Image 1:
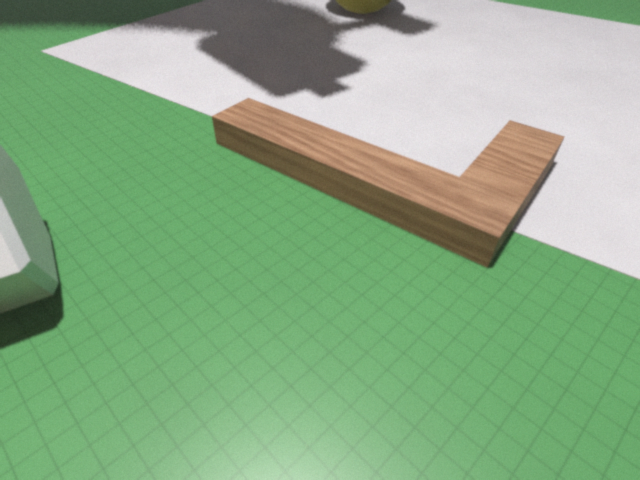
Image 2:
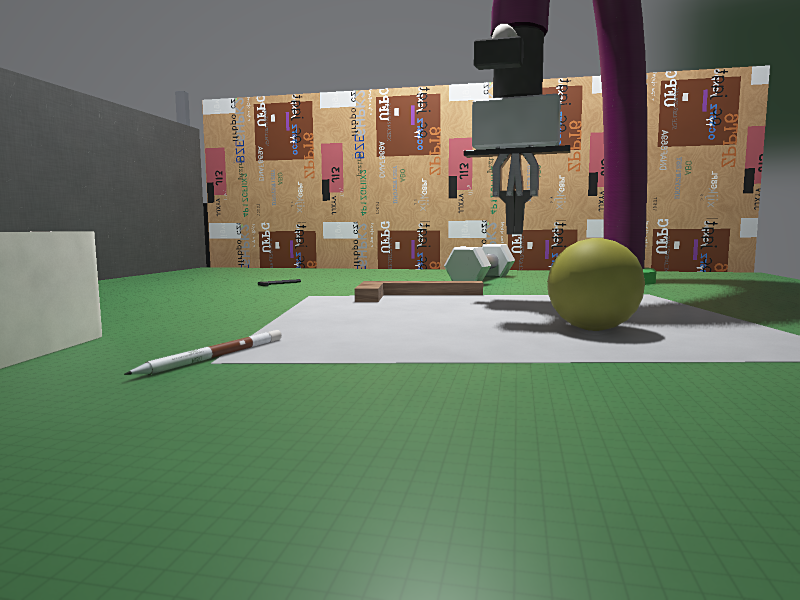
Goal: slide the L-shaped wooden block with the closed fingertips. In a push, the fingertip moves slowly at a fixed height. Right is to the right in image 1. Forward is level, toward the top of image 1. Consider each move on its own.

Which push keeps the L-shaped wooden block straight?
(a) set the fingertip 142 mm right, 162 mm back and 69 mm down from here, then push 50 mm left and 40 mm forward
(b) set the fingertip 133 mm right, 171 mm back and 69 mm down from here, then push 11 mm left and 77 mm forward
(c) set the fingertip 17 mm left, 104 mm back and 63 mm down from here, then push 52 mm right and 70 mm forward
(a)
